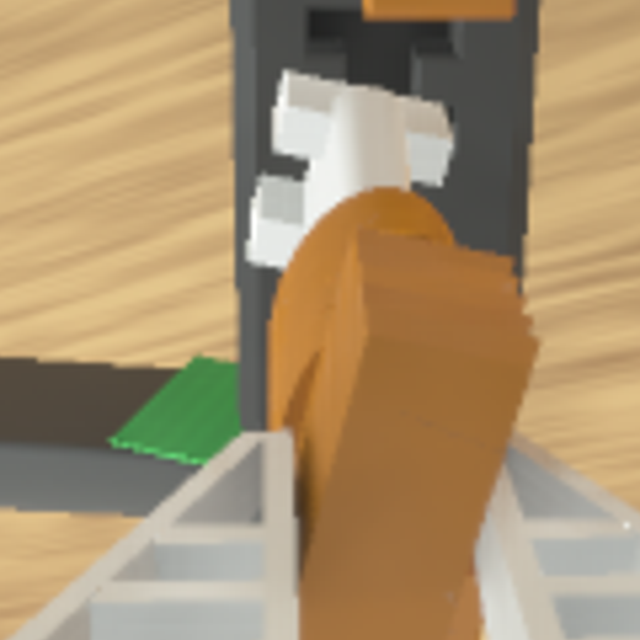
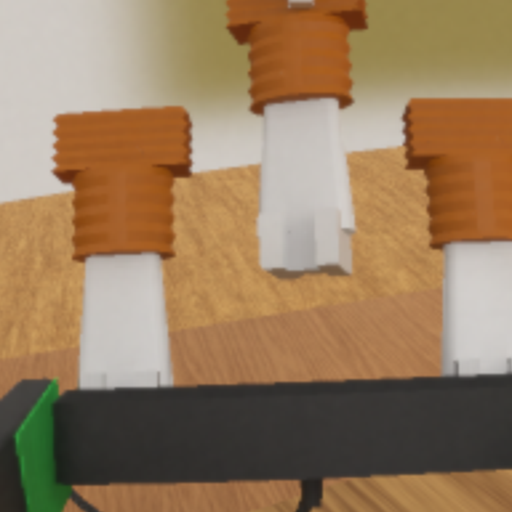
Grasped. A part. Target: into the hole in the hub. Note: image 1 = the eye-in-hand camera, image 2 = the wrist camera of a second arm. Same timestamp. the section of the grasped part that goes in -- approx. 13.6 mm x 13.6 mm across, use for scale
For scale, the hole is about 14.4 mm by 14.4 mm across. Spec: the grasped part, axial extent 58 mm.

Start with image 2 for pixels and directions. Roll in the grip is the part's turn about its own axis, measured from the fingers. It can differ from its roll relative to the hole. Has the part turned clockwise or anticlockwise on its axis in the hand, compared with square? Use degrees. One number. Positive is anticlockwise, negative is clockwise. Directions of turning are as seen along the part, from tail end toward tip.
-13
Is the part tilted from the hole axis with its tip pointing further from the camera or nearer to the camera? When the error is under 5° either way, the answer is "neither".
neither
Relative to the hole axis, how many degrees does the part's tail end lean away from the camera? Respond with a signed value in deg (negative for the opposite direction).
0
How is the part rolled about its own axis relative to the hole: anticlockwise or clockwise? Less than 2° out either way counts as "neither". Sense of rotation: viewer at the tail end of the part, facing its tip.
Clockwise
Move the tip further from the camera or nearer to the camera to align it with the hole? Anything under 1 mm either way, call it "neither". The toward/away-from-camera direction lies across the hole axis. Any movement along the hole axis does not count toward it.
Further
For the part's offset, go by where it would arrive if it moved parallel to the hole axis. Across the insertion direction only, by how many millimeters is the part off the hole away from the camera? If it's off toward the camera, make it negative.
-4 mm
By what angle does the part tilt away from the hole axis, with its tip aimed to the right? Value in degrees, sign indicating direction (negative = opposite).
0
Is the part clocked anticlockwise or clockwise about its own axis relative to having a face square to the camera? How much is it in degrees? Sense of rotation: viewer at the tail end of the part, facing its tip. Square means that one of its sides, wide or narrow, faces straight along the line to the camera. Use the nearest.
Clockwise, 12°
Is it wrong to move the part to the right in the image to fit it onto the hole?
Yes
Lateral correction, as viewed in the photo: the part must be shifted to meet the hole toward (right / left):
Left
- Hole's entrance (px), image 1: x=381, y=82
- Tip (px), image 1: x=344, y=159
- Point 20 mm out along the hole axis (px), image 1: x=397, y=153
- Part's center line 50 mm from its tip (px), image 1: x=382, y=464
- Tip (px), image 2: x=307, y=272
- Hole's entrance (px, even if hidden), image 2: x=307, y=384
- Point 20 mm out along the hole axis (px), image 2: x=303, y=273
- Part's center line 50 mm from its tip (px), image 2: x=297, y=12
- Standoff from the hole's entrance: 19 mm
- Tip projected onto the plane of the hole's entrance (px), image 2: x=312, y=383
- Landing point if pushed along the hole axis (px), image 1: x=335, y=89
